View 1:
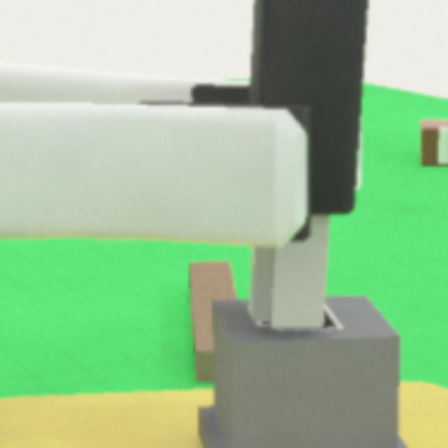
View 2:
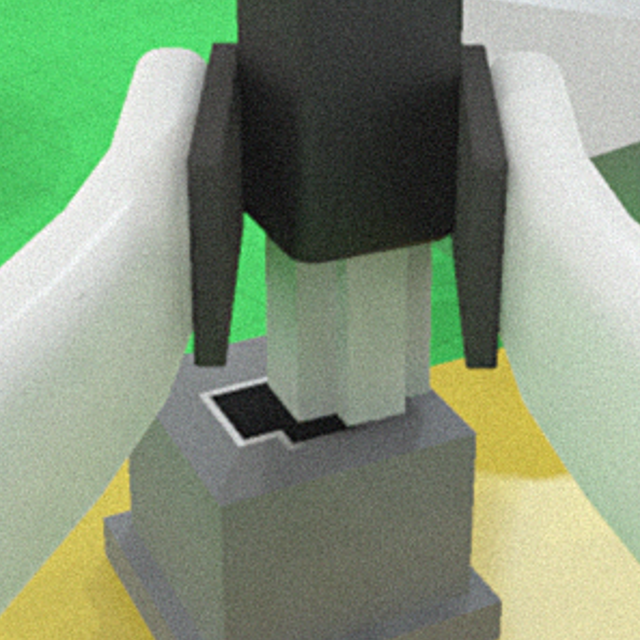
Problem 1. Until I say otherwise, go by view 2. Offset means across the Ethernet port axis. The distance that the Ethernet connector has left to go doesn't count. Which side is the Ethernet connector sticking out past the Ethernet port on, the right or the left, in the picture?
right

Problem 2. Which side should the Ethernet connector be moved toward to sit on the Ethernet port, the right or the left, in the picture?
left

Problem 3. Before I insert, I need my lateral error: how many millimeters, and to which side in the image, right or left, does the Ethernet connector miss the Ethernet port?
4.4 mm, right

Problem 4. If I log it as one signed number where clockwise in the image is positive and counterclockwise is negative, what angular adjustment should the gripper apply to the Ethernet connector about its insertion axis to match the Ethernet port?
-2.6°

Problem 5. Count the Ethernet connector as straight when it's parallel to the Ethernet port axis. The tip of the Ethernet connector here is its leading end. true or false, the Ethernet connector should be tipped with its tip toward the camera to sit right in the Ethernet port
false

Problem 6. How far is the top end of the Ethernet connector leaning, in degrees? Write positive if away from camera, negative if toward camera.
+2.8°
